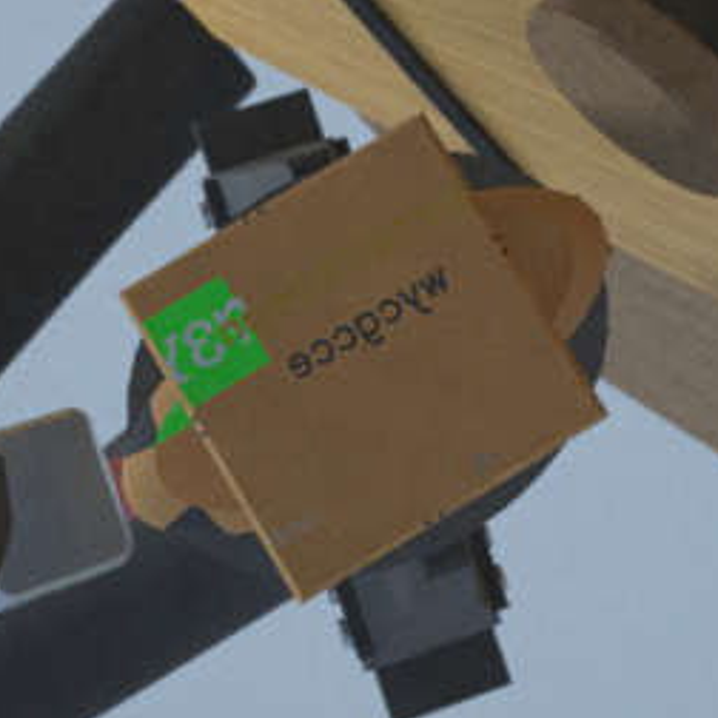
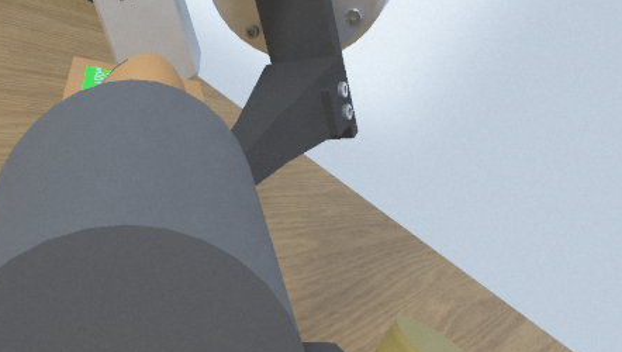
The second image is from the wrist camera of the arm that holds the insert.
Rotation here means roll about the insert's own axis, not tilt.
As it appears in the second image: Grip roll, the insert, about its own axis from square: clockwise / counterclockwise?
Clockwise
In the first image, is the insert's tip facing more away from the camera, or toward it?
Toward
